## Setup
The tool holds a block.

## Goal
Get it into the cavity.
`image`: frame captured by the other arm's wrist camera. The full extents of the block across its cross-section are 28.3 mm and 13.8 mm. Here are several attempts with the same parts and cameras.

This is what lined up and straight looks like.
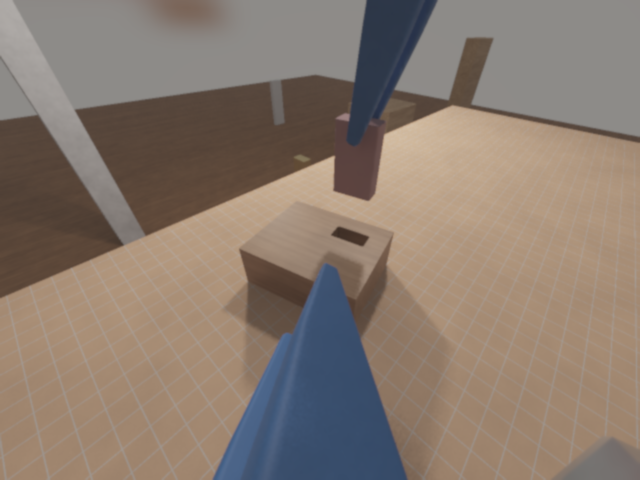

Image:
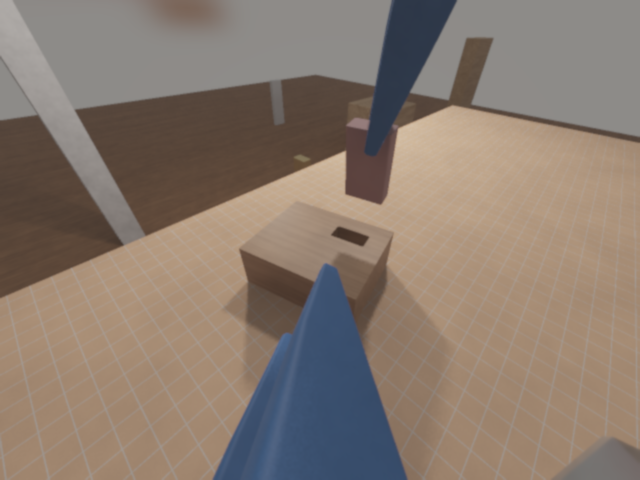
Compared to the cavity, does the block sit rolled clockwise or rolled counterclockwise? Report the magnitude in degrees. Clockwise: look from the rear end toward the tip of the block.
0°
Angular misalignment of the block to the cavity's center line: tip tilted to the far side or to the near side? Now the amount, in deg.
far side, 6°
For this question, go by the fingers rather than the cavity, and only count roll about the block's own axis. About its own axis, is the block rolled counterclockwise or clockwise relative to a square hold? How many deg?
clockwise, 19°

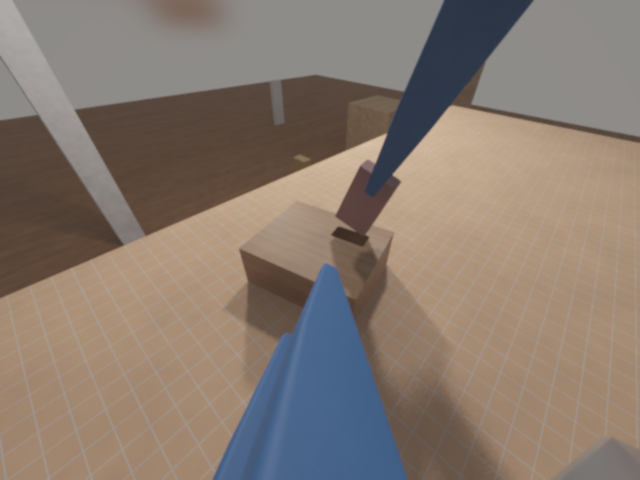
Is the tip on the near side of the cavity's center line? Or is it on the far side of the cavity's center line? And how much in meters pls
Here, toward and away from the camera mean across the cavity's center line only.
far side, 0.003 m
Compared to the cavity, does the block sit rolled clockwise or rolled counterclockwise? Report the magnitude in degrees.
clockwise, 2°
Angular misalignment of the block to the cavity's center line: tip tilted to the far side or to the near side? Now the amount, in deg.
far side, 7°
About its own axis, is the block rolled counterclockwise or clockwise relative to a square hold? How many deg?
clockwise, 7°

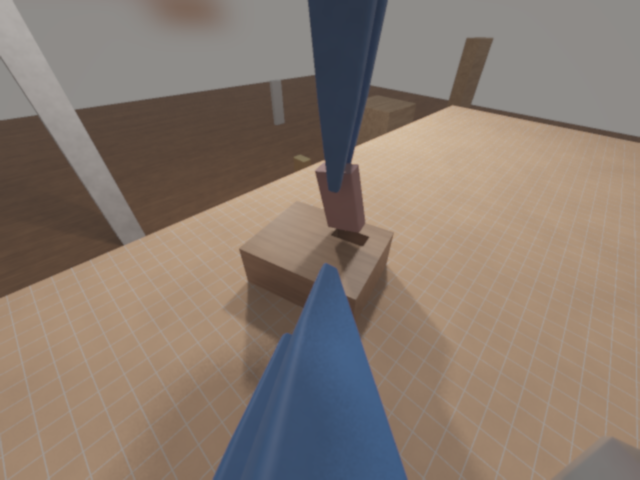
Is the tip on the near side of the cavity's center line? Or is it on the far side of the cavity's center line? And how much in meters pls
far side, 0.001 m
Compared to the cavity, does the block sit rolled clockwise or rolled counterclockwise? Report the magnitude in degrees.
counterclockwise, 1°
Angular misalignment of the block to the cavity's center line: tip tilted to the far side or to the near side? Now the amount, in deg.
far side, 1°
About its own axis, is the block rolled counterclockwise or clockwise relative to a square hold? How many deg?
clockwise, 9°
